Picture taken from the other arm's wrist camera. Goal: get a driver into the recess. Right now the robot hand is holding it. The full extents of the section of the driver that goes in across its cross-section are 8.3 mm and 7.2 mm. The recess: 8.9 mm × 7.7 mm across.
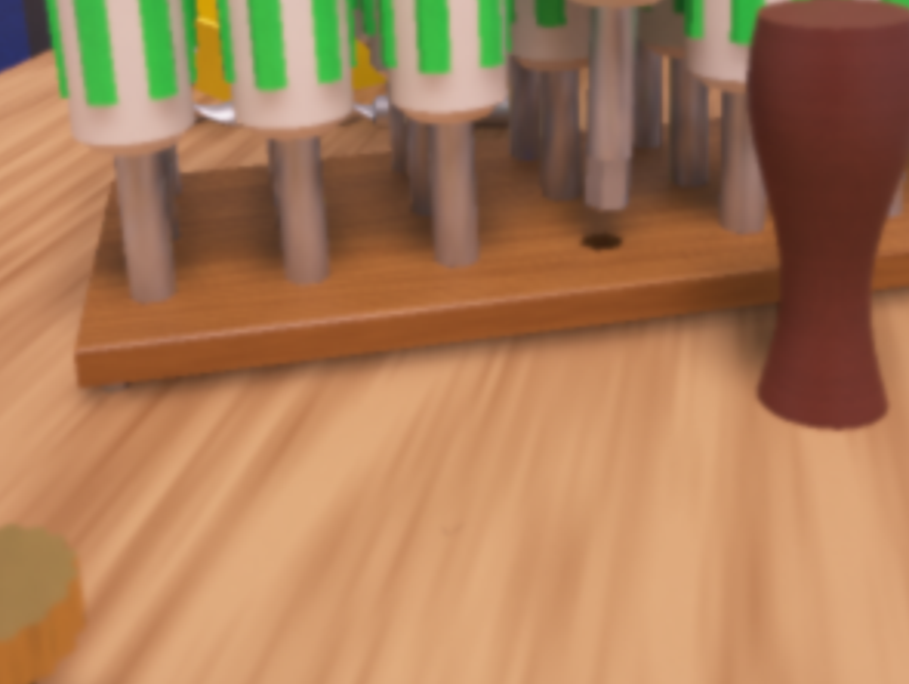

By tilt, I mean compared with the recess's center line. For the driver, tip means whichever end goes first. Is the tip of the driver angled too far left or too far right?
Too far left

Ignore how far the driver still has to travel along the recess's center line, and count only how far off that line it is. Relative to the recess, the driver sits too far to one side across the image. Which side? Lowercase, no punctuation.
right

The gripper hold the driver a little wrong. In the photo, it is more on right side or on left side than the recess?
Right side

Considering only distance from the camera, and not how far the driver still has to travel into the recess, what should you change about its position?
Move it farther from the camera

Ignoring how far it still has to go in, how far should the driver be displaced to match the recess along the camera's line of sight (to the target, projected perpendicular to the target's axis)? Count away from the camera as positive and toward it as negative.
+3.0 mm

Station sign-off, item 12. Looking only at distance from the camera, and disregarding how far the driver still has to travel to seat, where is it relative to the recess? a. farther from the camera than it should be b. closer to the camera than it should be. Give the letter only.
b
